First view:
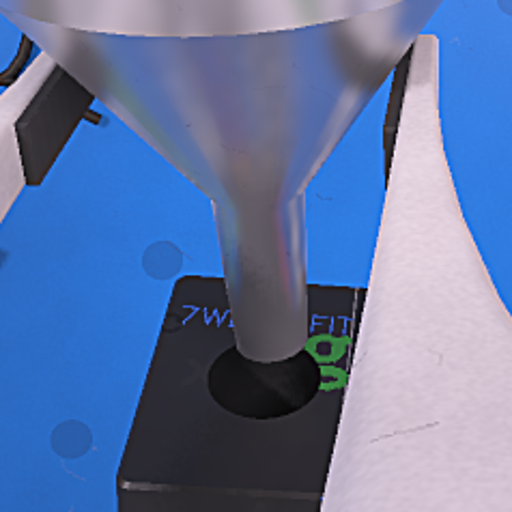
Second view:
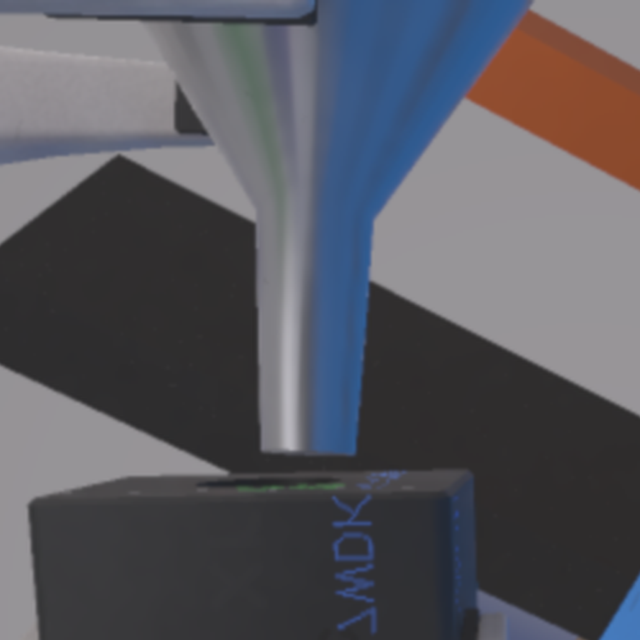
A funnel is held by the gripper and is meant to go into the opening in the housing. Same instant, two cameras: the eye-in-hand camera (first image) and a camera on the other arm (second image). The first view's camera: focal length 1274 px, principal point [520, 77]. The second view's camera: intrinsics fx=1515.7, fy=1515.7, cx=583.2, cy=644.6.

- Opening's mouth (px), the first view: [264, 377]
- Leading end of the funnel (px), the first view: [272, 339]
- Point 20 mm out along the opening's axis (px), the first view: [268, 266]
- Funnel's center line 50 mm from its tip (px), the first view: [241, 20]
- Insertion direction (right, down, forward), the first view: [-0.12, 0.86, 0.50]
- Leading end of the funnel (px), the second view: [308, 453]
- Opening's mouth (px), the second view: [269, 482]
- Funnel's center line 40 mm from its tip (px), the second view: [319, 77]
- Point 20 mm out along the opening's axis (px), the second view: [258, 295]
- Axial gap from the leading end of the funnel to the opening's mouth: 3 mm
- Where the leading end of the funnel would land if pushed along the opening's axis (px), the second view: [309, 481]
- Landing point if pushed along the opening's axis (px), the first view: [271, 355]
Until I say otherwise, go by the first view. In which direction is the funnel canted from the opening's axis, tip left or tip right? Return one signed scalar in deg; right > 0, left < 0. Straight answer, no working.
+6
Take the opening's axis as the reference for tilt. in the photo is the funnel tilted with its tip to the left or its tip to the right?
right
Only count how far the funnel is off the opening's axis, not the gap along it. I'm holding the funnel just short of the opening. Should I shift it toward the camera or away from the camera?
I should shift it toward the camera.
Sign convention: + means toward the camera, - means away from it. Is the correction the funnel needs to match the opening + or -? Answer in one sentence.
The correction is +.
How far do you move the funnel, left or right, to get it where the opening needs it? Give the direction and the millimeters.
1 mm left
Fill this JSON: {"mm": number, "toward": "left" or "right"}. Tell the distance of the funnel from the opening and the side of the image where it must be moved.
{"mm": 1, "toward": "left"}
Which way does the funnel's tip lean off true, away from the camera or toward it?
Toward
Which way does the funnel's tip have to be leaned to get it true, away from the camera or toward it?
Away
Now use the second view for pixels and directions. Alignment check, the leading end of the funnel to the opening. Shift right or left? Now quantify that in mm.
Left, 4 mm
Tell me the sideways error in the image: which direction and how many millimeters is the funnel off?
Right, 4 mm
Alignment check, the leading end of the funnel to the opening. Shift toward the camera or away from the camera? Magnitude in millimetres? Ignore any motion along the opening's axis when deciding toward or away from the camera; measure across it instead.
Away, 1 mm
